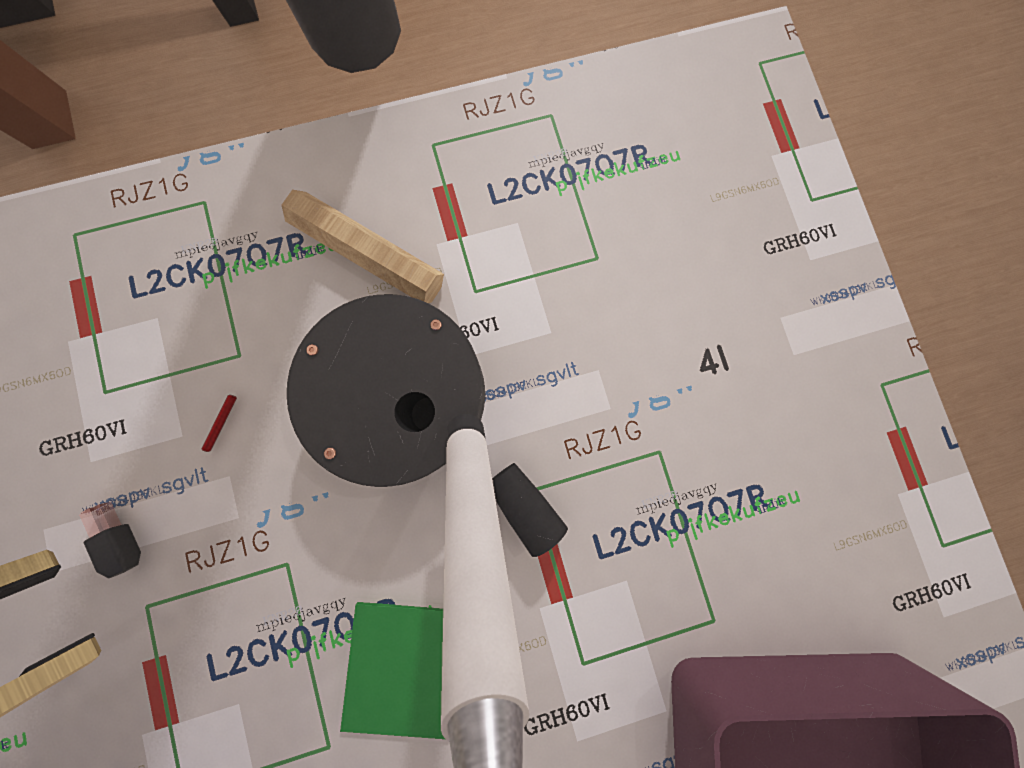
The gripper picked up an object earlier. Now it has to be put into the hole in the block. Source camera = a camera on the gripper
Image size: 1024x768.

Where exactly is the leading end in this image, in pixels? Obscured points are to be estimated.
(465, 429)
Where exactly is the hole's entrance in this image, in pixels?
(414, 411)
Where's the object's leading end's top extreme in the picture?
(466, 414)
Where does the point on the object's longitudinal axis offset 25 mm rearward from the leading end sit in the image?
(467, 459)
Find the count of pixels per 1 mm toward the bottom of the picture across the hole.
2.0
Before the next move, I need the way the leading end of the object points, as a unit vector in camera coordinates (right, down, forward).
[-0.14, -0.39, 0.91]
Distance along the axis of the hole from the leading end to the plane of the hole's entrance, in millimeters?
Can't tell exactly from nearly end-on: roughly 2 to 23 mm. A side view would settle it.
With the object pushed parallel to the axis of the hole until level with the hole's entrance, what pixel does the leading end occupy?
(467, 429)
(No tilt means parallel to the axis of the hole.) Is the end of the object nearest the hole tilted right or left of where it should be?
left
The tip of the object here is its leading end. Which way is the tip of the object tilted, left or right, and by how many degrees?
Left, 7 degrees
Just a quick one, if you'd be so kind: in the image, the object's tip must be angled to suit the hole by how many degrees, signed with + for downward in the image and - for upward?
+29°
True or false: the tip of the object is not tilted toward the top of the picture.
False
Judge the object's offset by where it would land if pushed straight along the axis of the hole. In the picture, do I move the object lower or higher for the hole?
Move it higher in the picture.
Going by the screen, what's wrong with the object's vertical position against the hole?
It's low
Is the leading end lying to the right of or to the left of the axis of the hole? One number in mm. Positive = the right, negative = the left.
26.4
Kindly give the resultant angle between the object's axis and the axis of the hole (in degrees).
30°
